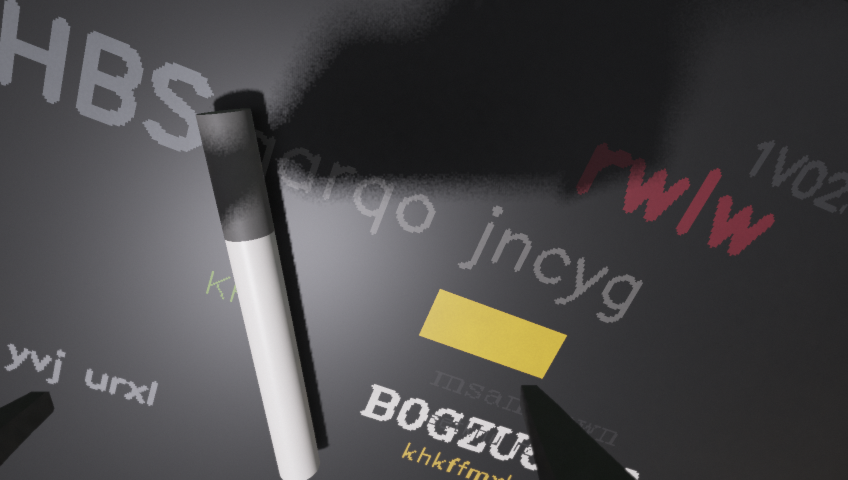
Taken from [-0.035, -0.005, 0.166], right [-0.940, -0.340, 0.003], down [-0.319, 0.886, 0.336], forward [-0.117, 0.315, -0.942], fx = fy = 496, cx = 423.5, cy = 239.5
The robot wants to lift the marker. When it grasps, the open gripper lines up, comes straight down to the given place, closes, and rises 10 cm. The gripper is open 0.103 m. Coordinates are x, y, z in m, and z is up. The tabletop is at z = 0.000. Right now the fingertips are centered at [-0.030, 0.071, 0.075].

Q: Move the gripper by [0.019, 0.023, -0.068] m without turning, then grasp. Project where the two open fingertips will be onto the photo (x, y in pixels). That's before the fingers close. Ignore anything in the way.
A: [123, 313] and [410, 309]

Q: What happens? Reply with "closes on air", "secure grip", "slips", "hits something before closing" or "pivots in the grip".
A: secure grip

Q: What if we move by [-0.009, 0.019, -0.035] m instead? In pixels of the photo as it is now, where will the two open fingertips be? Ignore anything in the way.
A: [159, 384] and [501, 379]
